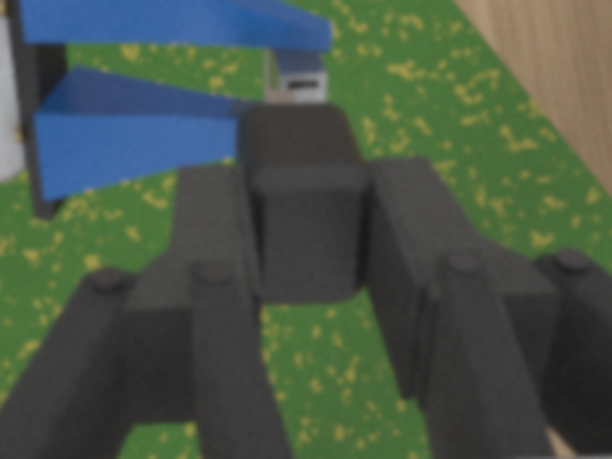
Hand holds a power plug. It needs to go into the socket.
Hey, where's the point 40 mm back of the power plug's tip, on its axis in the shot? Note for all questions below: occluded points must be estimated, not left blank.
(306, 234)
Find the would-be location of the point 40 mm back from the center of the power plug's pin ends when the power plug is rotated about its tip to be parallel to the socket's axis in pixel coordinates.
(310, 237)
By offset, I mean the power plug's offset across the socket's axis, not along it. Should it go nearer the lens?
No
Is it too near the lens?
Yes
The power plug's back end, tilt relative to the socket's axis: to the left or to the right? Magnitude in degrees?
Left, 1 degree
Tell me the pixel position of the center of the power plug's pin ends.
(277, 119)
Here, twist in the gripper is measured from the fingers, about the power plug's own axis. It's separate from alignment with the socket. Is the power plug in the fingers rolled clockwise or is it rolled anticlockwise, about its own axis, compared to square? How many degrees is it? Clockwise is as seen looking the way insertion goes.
0 degrees
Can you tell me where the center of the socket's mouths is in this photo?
(302, 110)
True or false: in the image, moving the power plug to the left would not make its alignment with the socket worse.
False
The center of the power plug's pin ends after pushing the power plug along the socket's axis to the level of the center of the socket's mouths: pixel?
(272, 101)
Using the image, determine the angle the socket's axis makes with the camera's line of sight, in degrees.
32 degrees
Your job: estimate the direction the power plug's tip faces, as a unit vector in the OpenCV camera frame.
[-0.03, -0.47, 0.88]
